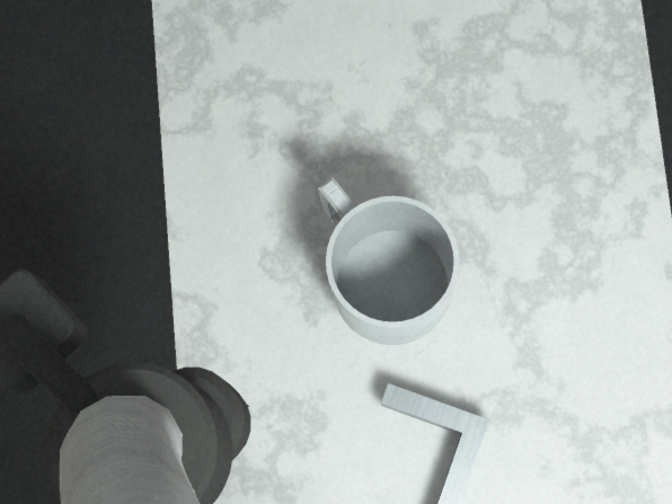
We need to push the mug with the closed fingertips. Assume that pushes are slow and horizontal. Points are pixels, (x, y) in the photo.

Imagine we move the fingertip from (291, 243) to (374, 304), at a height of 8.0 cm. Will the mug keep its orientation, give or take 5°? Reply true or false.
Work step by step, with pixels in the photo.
In the photo, it goes mostly right.
The center of mass is at (386, 268). Projected to the push's height, it's at (386, 259).
The push's line passes below the center of mass.
Pushing right, below the center of mass, turns it counterclockwise.
Answer: false
